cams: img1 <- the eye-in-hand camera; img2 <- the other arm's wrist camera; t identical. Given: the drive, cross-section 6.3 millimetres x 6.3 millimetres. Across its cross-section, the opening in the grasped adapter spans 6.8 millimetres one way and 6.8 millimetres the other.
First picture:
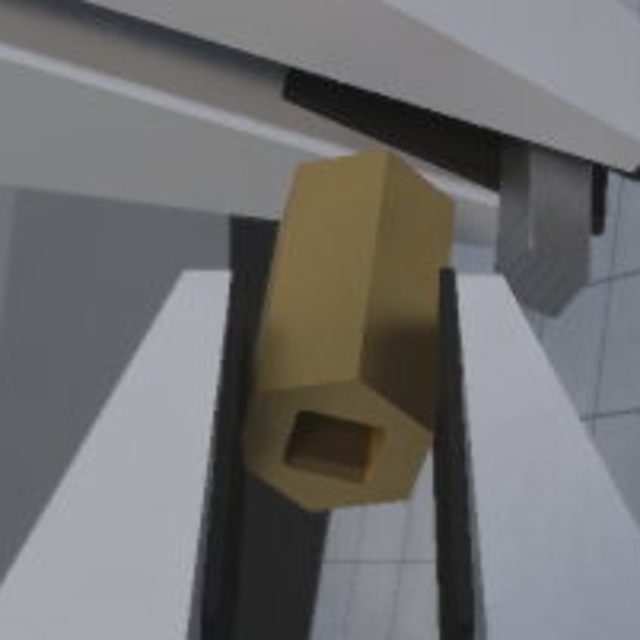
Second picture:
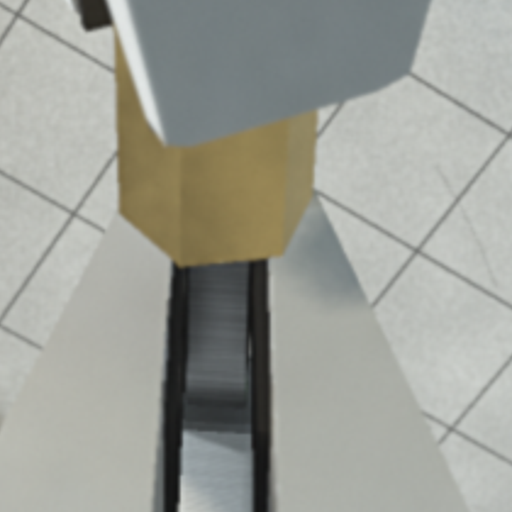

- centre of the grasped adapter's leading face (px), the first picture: (366, 213)
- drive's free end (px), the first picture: (542, 284)
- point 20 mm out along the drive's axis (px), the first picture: (537, 465)
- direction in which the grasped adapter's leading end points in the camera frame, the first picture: [0.10, -0.60, 0.79]
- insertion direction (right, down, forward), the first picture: [0.10, -0.60, 0.79]
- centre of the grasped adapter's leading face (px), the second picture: (216, 207)
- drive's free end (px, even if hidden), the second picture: (224, 87)
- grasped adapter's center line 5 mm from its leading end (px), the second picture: (217, 157)
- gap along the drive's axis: 0.2 mm
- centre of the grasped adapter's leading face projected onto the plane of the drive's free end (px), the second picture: (216, 208)
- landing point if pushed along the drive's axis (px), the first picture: (366, 211)
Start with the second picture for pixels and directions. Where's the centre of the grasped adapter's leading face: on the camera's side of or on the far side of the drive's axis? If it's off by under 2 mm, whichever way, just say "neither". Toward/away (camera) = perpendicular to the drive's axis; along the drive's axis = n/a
camera's side
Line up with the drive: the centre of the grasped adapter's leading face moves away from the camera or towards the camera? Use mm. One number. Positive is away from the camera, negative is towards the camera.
16.9
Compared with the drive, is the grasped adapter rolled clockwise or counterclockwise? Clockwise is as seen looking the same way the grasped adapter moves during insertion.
counterclockwise
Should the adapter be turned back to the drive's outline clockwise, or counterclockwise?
clockwise
